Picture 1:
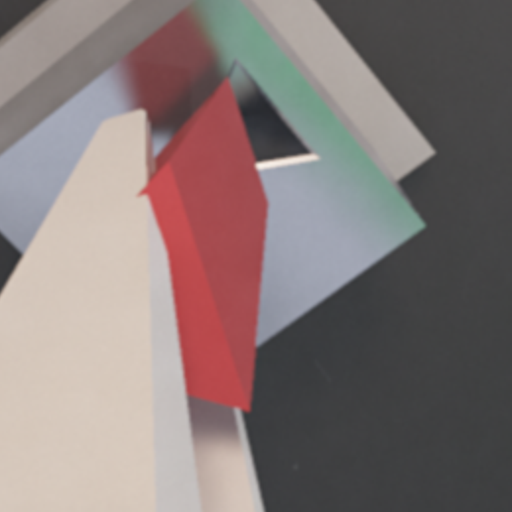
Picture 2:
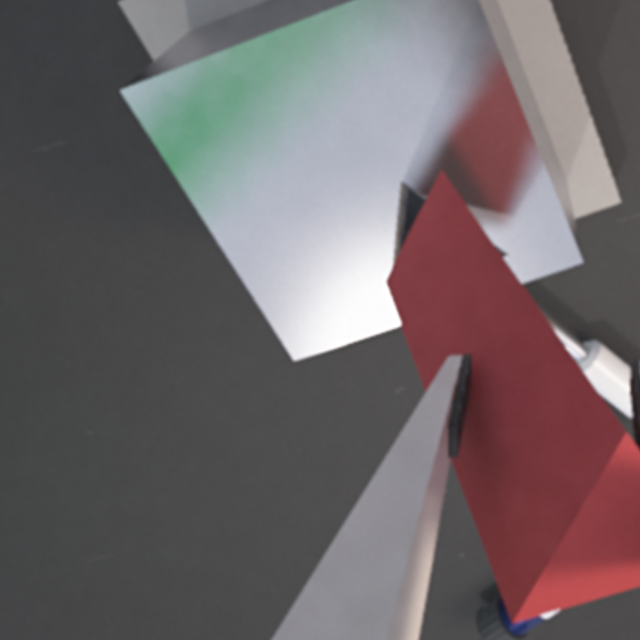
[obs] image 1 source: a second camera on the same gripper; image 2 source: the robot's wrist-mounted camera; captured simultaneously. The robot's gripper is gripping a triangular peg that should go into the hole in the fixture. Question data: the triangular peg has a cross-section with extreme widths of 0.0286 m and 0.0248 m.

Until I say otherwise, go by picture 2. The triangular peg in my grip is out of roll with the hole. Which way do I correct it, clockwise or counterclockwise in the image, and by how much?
Counterclockwise, by 20.7°.
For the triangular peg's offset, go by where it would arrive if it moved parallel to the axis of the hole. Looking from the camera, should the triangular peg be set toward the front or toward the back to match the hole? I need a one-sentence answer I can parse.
It should be set toward the back.
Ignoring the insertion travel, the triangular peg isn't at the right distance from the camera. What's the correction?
Move it farther from the camera.
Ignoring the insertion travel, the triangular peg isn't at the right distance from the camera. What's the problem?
It's too close to the camera.
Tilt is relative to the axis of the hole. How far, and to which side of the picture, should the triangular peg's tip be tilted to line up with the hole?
14.8° to the right
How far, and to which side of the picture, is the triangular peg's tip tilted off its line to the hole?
14.8° to the left
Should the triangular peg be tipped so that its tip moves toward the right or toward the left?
Its tip should move toward the right.
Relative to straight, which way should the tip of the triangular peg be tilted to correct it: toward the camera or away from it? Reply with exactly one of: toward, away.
toward
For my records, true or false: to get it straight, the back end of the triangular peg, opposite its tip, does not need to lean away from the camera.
False
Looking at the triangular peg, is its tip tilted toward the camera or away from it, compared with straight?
away
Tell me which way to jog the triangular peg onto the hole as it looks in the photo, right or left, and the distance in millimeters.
Left, 2.6 millimeters
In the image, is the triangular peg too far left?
No
